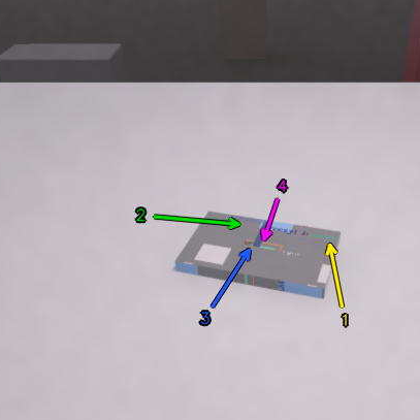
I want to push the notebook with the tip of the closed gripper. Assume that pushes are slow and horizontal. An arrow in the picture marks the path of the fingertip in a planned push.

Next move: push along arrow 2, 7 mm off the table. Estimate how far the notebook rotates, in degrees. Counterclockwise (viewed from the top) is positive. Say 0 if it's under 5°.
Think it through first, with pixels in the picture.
The push goes from (154, 216) to (238, 224).
In the picture, it goes mostly right.
The center of mass is at (260, 251).
The push's line passes above the center of mass.
Pushing right, above the center of mass, turns it clockwise.
Answer: -14
